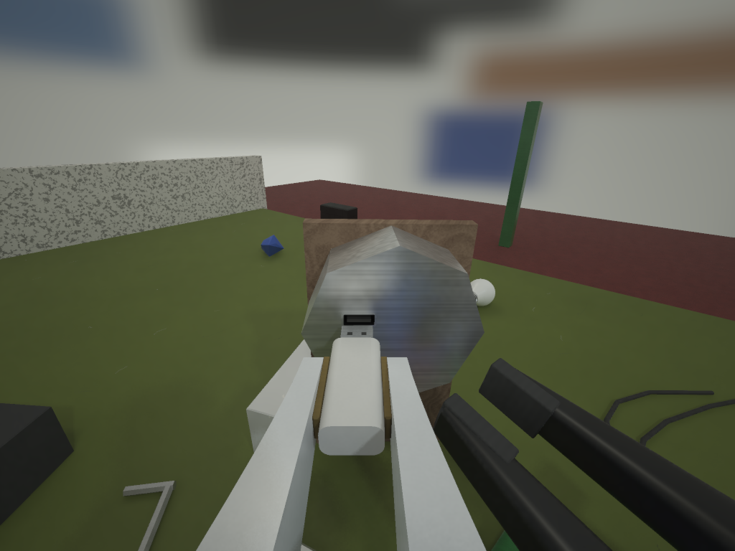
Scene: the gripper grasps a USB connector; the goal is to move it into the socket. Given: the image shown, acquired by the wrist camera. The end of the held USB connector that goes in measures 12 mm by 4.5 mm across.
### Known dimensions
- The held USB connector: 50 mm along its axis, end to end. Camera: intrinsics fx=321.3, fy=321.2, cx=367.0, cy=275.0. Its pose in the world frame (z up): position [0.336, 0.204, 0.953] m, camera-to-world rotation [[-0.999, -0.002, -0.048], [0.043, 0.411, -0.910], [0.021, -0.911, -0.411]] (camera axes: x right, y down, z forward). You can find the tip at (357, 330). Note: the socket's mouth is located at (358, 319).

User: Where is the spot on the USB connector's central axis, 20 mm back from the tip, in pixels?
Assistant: (355, 363)

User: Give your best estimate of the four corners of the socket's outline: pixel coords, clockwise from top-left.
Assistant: (343, 314), (374, 314), (374, 325), (343, 325)

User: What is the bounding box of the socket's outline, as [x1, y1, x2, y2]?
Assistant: [343, 314, 374, 325]

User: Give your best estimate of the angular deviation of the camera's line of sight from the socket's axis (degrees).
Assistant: 32

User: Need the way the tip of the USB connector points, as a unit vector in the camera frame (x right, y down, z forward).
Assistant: [0.00, -0.40, 0.92]

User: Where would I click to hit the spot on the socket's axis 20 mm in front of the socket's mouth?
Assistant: (360, 351)

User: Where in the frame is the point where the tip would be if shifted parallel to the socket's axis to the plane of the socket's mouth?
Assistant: (357, 325)

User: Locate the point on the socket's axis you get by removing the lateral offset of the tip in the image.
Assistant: (359, 324)

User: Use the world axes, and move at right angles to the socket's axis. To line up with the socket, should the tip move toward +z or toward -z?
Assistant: +z

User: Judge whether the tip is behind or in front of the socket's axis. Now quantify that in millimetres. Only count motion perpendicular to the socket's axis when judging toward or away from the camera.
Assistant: 2.8 mm behind

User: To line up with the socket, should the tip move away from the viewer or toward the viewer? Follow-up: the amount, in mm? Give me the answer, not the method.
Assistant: 2.8 mm toward

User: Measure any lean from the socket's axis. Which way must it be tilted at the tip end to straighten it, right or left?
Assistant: left

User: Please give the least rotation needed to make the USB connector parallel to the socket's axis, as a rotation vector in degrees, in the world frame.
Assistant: [-1, 0, 3]

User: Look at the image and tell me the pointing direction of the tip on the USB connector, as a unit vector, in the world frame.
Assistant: [-0.04, -1.00, -0.01]
